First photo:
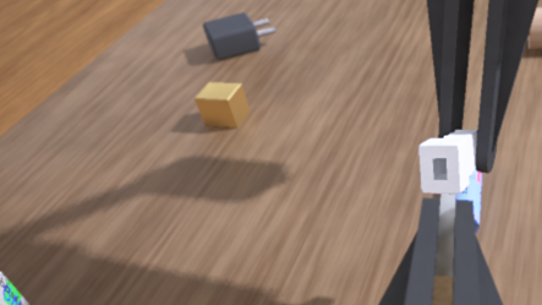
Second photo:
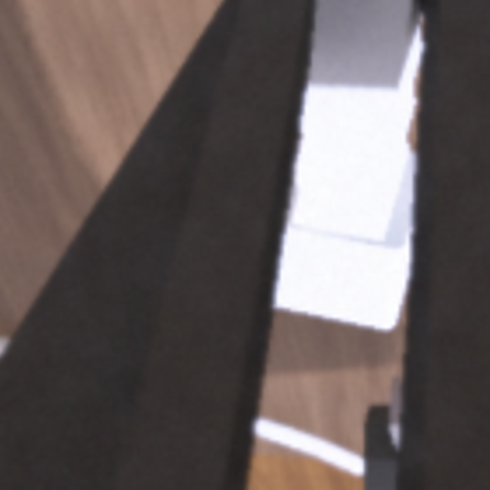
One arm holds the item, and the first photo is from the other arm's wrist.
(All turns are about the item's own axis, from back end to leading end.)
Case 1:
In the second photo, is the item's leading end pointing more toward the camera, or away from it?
Away

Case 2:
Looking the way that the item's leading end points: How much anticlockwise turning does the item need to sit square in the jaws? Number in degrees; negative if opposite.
8

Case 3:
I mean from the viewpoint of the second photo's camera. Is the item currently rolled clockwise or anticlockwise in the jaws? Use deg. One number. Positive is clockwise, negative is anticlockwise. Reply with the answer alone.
8

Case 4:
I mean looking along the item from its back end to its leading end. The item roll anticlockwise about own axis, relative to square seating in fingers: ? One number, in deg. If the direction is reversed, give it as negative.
-8
